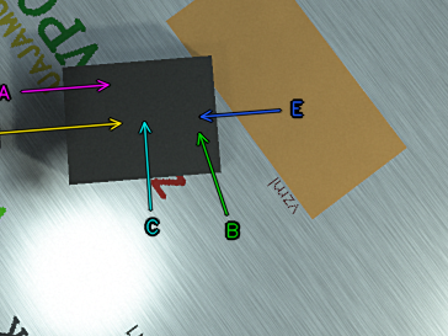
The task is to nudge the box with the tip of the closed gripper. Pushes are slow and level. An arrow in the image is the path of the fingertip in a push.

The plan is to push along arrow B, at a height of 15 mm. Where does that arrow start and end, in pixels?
From (226, 214) to (199, 133)

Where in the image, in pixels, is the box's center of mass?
(143, 120)

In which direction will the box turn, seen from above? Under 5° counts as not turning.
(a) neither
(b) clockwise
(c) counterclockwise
c
